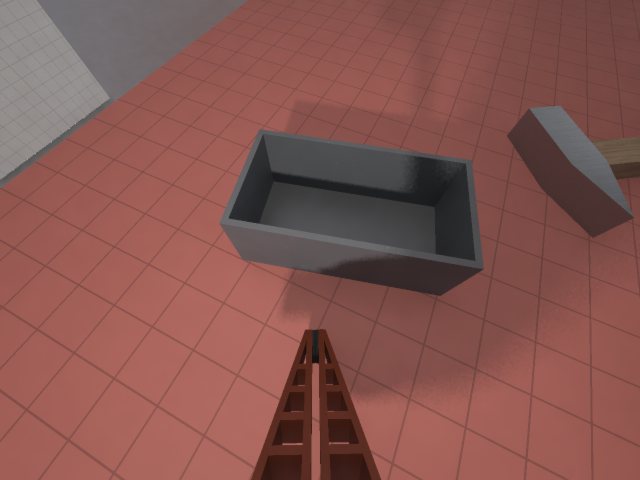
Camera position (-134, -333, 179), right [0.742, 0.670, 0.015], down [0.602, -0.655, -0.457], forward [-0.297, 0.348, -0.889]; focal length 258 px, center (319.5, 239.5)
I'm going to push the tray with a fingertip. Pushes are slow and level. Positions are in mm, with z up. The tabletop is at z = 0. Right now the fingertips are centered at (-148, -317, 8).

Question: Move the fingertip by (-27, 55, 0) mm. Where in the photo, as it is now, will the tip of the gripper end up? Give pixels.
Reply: (339, 248)

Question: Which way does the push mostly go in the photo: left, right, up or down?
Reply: up

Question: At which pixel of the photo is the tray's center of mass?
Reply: (349, 217)

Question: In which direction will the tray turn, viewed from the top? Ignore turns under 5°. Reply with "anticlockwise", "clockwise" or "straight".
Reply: straight

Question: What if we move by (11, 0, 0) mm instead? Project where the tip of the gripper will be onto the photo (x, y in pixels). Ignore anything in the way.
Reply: (328, 346)

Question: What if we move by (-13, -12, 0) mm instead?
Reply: (286, 333)
